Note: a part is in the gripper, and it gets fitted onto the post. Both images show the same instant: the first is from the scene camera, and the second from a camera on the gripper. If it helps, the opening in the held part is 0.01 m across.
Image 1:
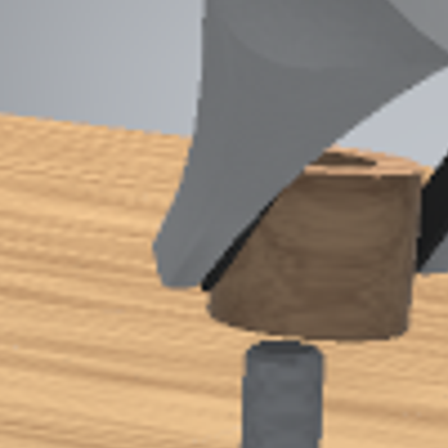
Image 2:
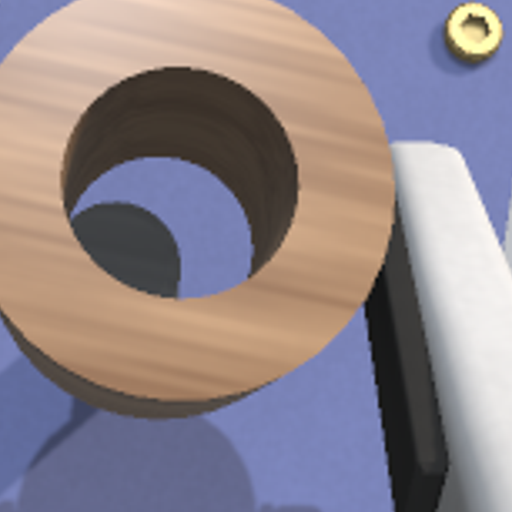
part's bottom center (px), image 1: [307, 322]
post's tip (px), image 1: [284, 347]
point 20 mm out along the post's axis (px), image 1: [292, 128]
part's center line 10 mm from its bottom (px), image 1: [317, 213]
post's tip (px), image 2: [114, 263]
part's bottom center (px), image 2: [159, 247]
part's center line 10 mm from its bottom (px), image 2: [172, 206]
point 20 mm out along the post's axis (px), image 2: [94, 185]
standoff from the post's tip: 2.0 mm
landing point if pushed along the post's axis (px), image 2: [159, 253]
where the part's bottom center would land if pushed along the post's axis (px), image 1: [306, 344]
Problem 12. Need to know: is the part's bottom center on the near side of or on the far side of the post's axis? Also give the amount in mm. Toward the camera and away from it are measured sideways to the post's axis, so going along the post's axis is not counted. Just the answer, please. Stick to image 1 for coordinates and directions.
1.5 mm to the far side
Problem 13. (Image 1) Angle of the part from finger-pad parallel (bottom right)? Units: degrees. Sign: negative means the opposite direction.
-4
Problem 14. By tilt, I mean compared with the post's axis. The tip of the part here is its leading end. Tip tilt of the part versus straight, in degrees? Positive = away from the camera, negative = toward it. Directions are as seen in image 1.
-3°
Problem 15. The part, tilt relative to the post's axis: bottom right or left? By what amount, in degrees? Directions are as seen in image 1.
3° left
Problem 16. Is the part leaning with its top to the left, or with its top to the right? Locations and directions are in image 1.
Top to the right
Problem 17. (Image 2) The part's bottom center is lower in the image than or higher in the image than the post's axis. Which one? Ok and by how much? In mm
0.6 mm higher
